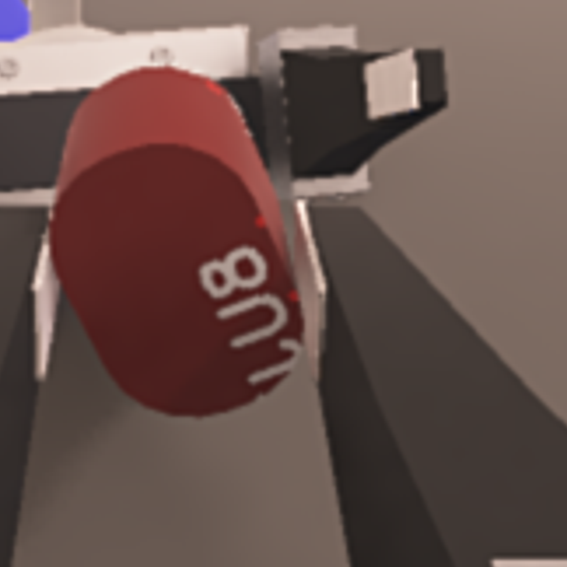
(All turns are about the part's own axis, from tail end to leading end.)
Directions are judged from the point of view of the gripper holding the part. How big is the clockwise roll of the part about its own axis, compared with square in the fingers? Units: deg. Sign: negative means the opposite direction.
-24
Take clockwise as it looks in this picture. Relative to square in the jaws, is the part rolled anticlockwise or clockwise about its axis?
anticlockwise
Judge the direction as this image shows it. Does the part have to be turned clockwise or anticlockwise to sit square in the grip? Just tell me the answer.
clockwise
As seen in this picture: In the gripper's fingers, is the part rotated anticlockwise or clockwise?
anticlockwise
